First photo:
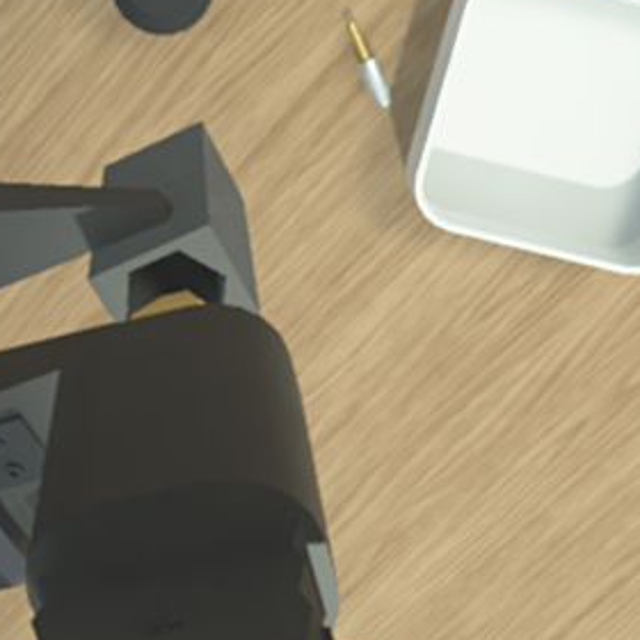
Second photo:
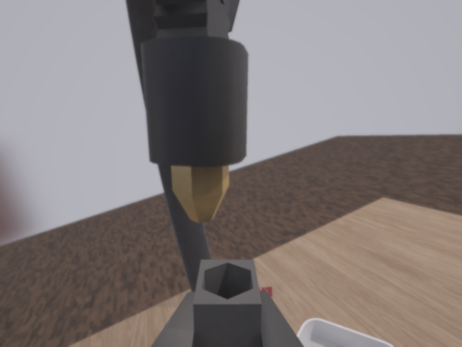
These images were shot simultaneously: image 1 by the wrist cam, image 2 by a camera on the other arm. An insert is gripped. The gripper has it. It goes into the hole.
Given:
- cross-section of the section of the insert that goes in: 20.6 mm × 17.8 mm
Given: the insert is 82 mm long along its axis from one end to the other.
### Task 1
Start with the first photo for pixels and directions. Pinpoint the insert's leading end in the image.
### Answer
(180, 313)
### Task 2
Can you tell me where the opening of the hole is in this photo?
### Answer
(175, 298)
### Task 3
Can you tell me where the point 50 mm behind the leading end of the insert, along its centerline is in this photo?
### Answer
(184, 550)
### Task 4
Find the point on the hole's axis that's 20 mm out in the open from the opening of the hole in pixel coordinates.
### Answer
(176, 362)
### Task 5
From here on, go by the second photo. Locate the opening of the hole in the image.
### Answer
(227, 278)
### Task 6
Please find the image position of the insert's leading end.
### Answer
(202, 218)
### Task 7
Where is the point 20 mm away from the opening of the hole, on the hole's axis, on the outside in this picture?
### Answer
(227, 229)
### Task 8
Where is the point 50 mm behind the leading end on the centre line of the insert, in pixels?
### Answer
(199, 73)
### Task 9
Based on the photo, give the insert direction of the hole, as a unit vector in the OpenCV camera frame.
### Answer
[0.00, 0.97, 0.24]
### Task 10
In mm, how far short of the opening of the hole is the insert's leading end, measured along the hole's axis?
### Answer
21.7 mm
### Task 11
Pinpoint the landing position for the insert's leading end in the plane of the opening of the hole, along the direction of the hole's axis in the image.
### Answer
(203, 269)
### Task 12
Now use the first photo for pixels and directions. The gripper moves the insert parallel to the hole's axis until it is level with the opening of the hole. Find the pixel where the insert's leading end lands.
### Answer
(179, 247)
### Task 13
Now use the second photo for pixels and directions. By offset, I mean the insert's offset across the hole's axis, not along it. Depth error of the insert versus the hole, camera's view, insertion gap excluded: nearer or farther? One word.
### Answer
farther
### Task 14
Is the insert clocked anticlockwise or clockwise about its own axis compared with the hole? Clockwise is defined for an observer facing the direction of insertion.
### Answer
clockwise
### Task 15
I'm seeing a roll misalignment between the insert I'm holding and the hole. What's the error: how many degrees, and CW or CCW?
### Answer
12° CW
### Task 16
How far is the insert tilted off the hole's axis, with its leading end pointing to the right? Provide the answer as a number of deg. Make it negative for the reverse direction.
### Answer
0
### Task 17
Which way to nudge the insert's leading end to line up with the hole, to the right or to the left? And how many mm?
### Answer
right, 9.0 mm
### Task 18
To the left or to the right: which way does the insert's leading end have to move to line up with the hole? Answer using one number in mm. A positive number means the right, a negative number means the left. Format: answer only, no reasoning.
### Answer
9.0
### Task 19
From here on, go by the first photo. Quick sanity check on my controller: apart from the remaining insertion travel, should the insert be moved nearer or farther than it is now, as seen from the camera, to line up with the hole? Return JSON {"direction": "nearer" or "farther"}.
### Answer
{"direction": "farther"}
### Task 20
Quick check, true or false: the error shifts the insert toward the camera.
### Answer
True
